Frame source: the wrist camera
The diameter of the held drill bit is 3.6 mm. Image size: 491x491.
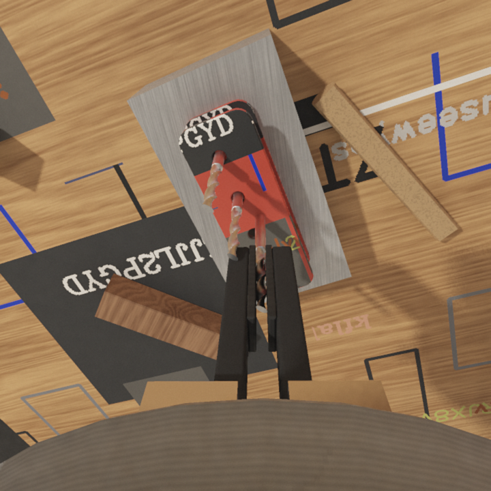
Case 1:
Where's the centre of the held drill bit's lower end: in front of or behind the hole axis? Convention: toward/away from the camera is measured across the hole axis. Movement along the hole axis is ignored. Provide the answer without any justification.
in front
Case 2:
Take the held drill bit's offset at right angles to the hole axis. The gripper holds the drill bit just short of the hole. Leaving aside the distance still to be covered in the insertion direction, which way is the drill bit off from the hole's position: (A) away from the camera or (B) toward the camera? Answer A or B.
B
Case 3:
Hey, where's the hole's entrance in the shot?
(254, 234)
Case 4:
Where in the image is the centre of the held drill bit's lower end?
(260, 217)
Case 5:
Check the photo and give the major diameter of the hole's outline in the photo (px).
13 px
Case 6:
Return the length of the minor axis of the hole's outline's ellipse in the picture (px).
11 px
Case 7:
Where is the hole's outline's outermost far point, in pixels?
(254, 239)
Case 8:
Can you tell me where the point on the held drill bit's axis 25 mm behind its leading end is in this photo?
(260, 255)
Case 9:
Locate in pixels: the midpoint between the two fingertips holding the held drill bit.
(260, 259)
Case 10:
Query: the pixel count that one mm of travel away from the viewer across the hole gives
2.3
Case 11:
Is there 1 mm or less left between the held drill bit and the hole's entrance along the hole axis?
yes
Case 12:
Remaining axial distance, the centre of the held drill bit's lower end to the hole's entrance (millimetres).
0.2 mm
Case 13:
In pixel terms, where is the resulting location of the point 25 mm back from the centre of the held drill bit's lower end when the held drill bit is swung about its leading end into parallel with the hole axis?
(260, 255)
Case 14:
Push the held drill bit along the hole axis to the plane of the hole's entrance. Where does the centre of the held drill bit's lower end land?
(260, 217)
